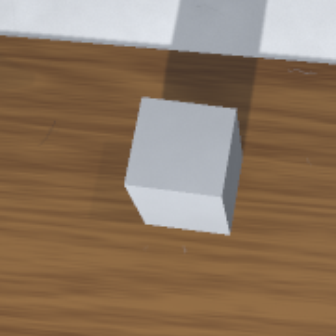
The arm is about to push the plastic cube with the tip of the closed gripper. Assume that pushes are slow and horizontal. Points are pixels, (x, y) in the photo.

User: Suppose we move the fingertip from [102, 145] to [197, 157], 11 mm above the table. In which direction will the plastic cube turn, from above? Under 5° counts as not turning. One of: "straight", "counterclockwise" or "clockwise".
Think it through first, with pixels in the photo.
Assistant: In the photo, it goes mostly right.
The center of mass is at [188, 169]. Projected to the push's height, it's at [191, 178].
The push's line passes above the center of mass.
Pushing right, above the center of mass, turns it clockwise.
Answer: clockwise
